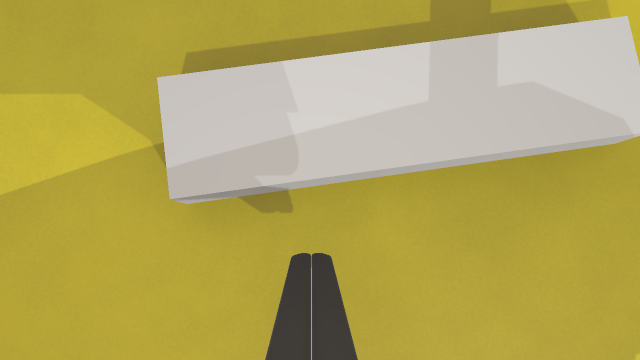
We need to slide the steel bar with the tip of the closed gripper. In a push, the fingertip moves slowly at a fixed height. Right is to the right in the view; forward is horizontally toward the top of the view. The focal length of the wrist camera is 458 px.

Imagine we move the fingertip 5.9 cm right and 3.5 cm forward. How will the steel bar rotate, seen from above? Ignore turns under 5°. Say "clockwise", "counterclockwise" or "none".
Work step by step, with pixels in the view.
The push goes from (311, 261) to (528, 129).
In the view, it goes mostly right.
The center of mass is at (400, 112). Projected to the push's height, it's at (403, 109).
The push's line passes below the center of mass.
Pushing right, below the center of mass, turns it counterclockwise.
Answer: counterclockwise
